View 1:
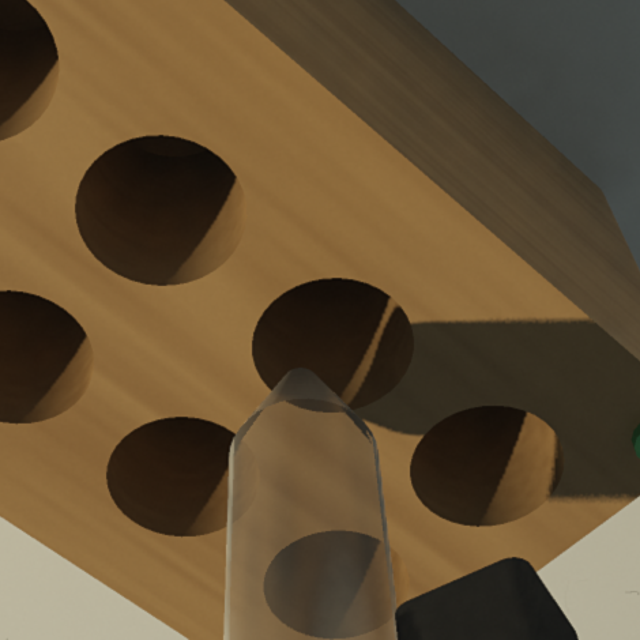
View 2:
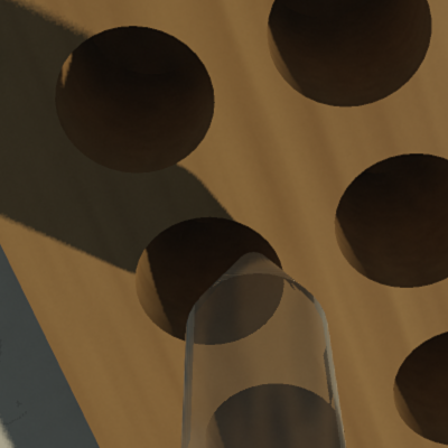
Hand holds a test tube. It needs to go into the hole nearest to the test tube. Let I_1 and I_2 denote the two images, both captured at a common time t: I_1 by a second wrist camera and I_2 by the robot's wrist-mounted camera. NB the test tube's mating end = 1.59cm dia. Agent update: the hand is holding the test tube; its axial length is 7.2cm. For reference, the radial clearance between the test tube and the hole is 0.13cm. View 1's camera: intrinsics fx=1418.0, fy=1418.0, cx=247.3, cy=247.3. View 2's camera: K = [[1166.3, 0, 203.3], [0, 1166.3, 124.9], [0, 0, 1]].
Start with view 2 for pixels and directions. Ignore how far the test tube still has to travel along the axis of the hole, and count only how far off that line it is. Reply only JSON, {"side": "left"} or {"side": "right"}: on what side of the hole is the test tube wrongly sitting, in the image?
{"side": "right"}

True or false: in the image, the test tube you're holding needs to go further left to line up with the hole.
True

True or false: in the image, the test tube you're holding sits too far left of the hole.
False

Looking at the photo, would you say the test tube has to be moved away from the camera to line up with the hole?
Yes

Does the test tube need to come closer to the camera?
No.

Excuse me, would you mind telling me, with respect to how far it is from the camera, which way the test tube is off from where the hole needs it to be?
Too near the camera
